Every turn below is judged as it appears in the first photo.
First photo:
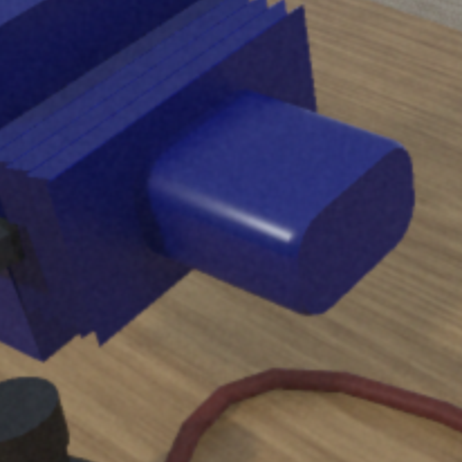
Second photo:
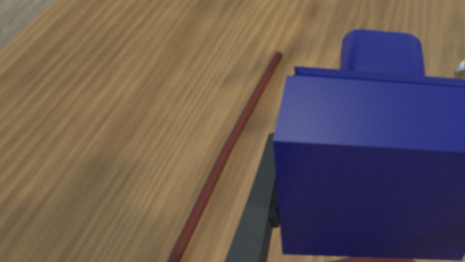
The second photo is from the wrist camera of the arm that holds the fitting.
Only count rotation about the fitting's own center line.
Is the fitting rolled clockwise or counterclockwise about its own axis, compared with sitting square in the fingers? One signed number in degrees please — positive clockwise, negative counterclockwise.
-7
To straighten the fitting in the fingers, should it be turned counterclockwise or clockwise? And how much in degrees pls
Clockwise, 7 degrees
